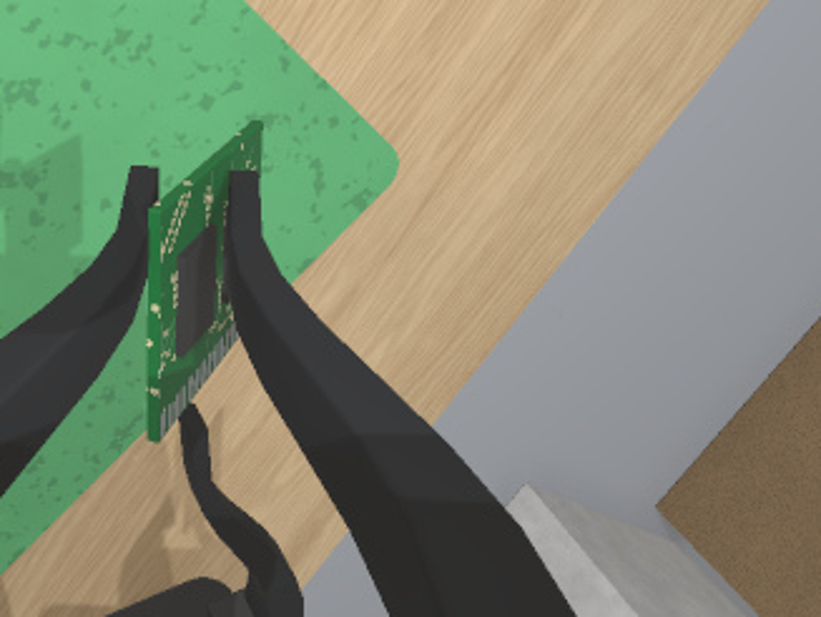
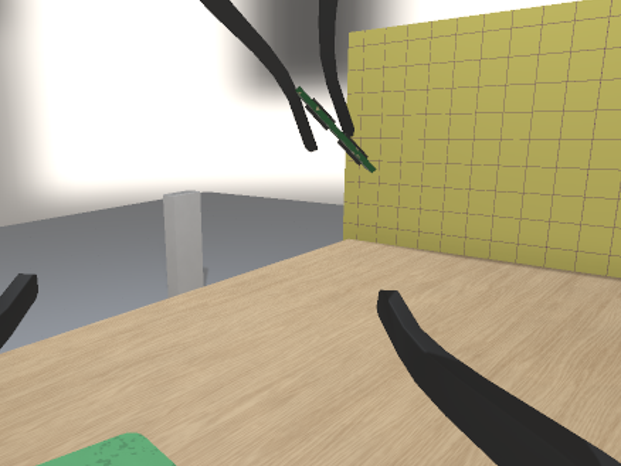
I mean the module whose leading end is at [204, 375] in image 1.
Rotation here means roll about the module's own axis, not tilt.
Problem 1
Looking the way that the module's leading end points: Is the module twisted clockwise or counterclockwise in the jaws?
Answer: clockwise
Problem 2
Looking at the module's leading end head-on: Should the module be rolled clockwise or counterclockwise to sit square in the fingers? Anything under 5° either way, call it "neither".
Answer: clockwise
